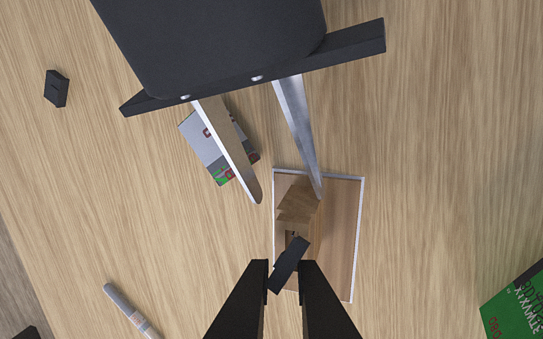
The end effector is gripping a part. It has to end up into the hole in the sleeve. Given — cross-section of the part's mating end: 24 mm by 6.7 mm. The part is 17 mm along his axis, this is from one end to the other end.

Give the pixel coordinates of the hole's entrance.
x=291, y=251

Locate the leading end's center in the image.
x=292, y=259

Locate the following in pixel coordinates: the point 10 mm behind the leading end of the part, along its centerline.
x=288, y=263

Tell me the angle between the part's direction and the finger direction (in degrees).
39

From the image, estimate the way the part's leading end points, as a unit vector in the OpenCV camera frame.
[0.24, 0.11, 0.96]

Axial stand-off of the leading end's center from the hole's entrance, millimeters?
6.7 mm

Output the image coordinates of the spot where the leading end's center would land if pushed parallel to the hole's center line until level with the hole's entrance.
x=295, y=252

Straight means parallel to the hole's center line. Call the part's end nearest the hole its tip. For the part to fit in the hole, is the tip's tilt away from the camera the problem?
Yes

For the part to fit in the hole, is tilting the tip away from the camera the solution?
No

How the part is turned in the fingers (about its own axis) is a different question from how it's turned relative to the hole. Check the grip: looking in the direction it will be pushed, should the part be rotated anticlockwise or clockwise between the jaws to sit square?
It should be rotated anticlockwise between the jaws.

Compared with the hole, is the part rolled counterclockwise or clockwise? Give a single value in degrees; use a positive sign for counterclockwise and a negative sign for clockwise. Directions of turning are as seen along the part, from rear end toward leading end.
-26

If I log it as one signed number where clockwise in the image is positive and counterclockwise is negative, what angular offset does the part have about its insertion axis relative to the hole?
26°

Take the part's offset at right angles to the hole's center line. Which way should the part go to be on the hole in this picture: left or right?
left

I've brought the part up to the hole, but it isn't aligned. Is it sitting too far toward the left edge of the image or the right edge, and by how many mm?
The right edge, 2.0 mm
